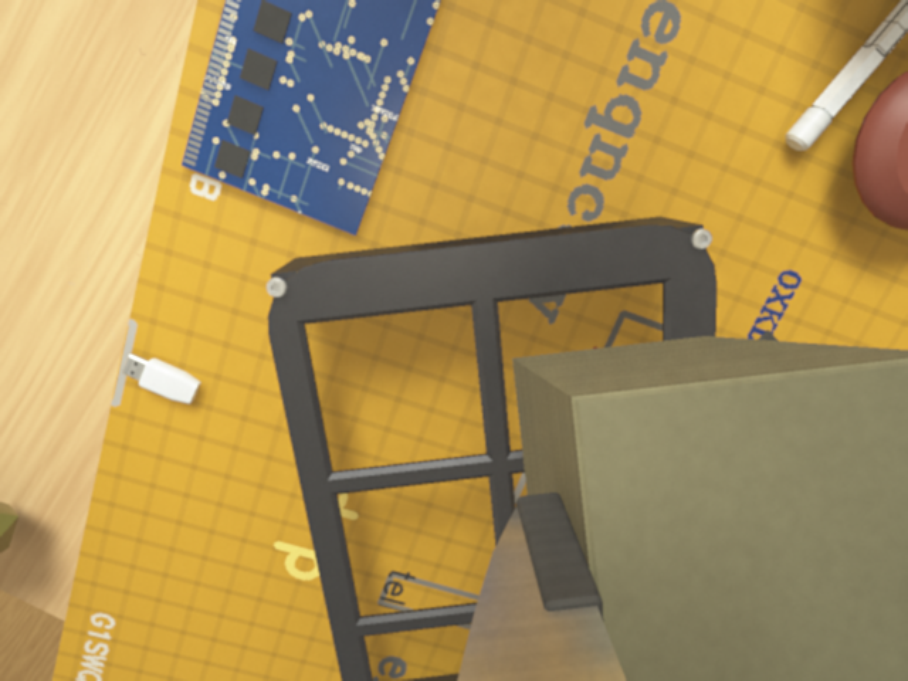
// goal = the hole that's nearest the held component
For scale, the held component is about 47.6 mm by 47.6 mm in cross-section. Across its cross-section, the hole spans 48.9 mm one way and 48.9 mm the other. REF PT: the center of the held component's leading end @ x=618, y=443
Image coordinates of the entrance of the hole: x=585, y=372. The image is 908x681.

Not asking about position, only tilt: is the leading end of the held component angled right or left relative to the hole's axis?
Right
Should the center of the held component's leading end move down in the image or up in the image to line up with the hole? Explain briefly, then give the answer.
Leading end at x=618, y=443, hole at x=585, y=372
Gap along the axis ≈ 34.7 mm
Pushed straight in, it lands at x=582, y=390
Its miss has a component of 17.8 px down in the image
Scale that way ≈ 3.09 px/mm
Offset = 17.8 / 3.09 = 5.8 mm
=> Up
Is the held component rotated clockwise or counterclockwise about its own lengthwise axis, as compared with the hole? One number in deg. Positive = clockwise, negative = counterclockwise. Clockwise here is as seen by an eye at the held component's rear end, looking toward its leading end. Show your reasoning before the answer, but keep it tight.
Across its leading end, its midline runs from x=608, y=349 to x=628, y=534
Matched to the hole, that would run from x=609, y=349 to x=627, y=534
So it's rolled about 0°
=> 0
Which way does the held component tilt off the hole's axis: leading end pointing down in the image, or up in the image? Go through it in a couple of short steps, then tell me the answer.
Leading end at x=618, y=443
50 mm back along its center line: x=712, y=512
If it were straight, that would be at x=717, y=585
The difference has a component of 67.6 px up in the image
At about 5.39 px/mm, that's 67.6 / 5.39 = 12.5 mm
Its rear end leans asin(12.5 / 50) = 14° that way, so its leading end points down in the image
=> Down
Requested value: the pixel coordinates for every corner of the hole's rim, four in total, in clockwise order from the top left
x=498, y=303, x=666, y=284, x=665, y=436, x=511, y=454
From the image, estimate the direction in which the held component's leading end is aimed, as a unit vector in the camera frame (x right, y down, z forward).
[-0.01, -0.04, 1.00]
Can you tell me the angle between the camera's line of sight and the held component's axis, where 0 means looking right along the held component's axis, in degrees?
20 degrees
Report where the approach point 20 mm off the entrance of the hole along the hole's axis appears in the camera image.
x=605, y=398
